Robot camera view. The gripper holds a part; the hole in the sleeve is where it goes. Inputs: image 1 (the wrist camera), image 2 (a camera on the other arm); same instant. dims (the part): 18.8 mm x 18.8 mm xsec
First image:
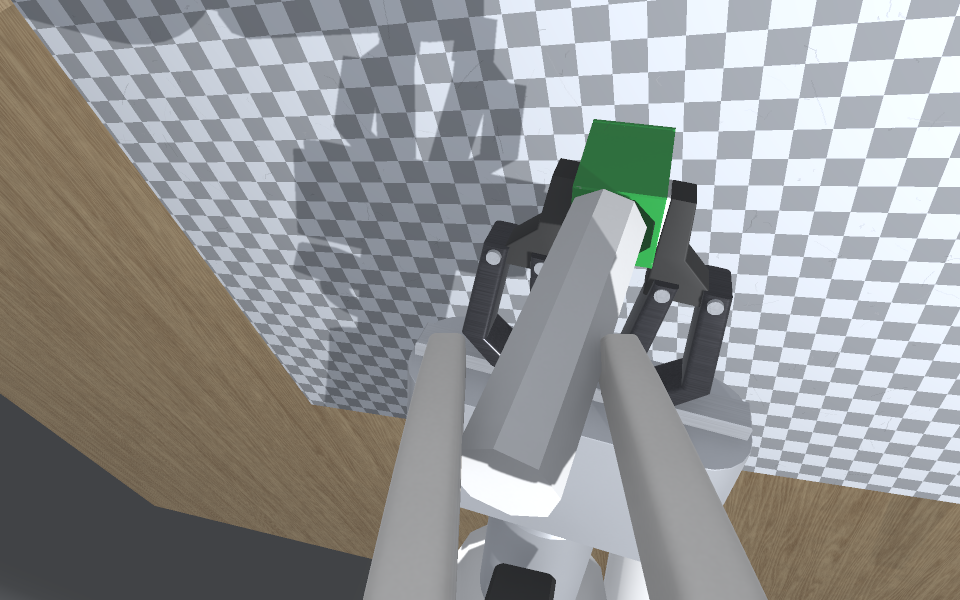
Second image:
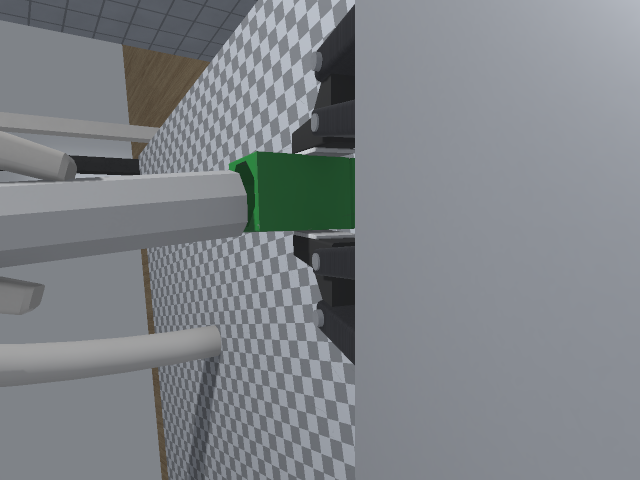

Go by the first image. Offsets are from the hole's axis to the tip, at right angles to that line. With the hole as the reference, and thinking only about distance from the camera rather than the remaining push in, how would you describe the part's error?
Closer to the camera than the target

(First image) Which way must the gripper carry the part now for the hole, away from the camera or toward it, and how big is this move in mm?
Away from the camera, 2.2 mm.

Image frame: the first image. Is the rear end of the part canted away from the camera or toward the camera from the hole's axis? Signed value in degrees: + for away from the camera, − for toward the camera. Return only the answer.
-0.2

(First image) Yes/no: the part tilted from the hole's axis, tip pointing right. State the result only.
Yes

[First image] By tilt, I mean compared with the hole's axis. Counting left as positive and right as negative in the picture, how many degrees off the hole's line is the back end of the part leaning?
5.2°

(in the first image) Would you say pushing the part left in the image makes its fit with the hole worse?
Yes

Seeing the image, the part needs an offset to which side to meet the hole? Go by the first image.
The right
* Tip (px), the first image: (605, 224)
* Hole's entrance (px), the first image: (613, 229)
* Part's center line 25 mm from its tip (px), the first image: (579, 289)
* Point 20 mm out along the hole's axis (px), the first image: (602, 282)
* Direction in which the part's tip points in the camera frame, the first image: [0.36, -0.66, 0.66]
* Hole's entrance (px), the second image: (242, 195)
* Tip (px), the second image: (235, 202)
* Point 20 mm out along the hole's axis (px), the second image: (173, 194)
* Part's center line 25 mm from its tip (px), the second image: (148, 210)
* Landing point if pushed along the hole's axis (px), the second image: (239, 202)
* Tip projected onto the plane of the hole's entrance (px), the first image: (605, 220)
